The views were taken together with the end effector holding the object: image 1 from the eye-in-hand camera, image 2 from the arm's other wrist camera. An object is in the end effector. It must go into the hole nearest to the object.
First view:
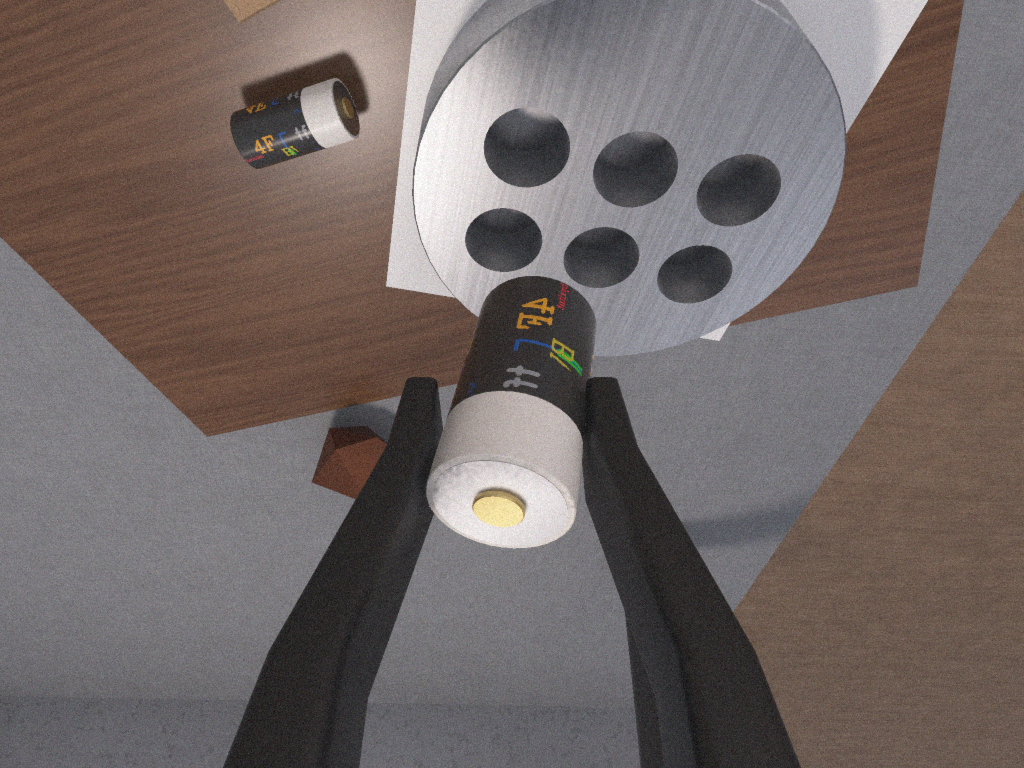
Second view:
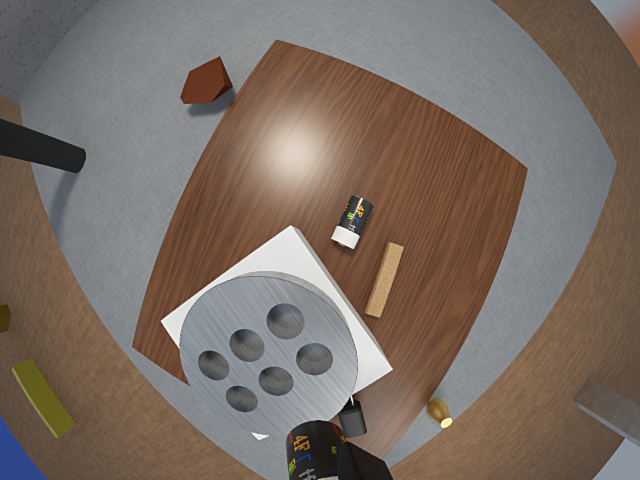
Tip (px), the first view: (537, 323)
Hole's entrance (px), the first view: (526, 149)
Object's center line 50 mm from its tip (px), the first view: (499, 506)
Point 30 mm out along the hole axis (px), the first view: (528, 204)
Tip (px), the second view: (315, 441)
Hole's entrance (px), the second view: (314, 359)
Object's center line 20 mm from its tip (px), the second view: (323, 471)
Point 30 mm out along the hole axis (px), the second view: (313, 380)
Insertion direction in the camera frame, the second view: [0.00, 0.00, 1.00]
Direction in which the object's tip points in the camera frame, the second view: [-0.16, 0.07, 0.99]
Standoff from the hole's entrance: 82.1 mm
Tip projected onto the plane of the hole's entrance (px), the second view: (317, 363)
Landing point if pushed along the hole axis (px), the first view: (530, 138)

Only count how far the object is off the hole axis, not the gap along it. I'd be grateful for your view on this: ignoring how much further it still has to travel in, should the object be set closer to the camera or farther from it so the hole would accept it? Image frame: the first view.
farther

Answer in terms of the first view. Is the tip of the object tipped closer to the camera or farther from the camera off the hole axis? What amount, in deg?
Farther, 5°

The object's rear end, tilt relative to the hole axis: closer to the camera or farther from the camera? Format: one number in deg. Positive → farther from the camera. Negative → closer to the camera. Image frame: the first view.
-5

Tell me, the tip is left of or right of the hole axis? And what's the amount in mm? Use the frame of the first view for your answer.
Right, 1.3 mm

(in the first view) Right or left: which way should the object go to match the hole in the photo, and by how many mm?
Left, 1.3 mm

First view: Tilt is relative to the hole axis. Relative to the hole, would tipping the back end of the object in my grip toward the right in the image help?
Yes

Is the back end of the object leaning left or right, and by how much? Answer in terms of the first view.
Left, 9°

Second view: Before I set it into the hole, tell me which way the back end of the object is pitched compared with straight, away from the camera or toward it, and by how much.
Toward the camera by 4°

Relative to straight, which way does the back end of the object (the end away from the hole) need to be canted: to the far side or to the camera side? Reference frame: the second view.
Far side

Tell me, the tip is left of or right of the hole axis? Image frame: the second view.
Right

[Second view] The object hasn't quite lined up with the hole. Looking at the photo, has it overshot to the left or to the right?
It has overshot to the right.
